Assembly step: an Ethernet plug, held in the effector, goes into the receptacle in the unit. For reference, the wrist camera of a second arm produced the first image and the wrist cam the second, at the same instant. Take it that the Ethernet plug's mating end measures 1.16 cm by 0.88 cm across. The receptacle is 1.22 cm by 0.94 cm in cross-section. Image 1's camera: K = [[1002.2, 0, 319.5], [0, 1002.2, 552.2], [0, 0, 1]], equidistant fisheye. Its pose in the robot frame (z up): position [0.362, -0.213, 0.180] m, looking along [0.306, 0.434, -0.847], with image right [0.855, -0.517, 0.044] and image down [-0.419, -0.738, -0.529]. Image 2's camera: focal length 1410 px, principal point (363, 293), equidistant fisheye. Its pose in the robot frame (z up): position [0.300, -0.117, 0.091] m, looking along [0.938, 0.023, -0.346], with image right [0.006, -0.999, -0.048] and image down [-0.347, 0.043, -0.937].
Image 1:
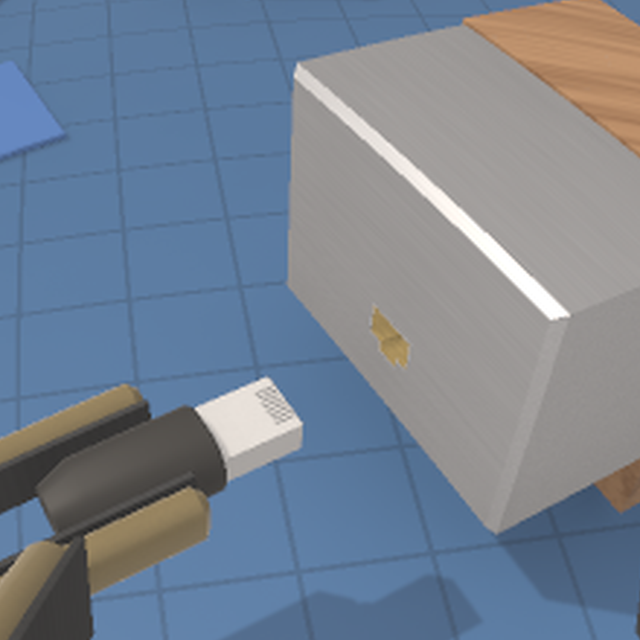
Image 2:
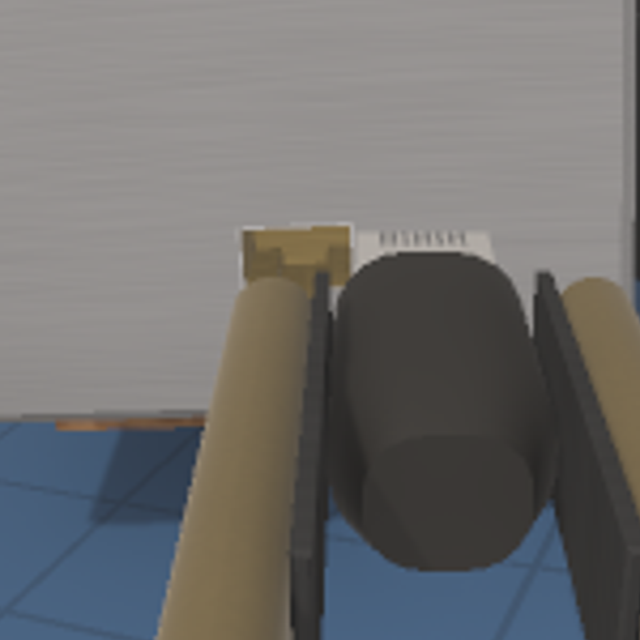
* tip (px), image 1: (285, 411)
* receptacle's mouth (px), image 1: (389, 337)
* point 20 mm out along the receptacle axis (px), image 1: (301, 374)
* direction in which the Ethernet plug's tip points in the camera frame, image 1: [0.85, -0.43, 0.30]
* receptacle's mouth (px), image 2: (296, 258)
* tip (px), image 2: (421, 266)
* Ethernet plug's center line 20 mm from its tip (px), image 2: (431, 354)
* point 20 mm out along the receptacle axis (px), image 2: (286, 323)
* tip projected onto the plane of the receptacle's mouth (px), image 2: (411, 173)
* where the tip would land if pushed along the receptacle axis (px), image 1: (435, 348)
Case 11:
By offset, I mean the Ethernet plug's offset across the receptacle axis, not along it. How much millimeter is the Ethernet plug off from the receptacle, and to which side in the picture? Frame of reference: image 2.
12.3 mm to the right
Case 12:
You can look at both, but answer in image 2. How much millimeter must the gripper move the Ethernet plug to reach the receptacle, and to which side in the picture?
12.3 mm to the left
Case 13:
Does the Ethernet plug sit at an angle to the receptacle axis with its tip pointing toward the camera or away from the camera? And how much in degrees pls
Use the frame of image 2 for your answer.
0°
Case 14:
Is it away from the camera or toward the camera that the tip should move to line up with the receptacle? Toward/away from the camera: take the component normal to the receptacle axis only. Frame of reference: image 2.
away
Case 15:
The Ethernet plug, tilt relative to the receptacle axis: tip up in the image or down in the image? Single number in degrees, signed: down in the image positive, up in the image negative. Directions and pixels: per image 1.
0
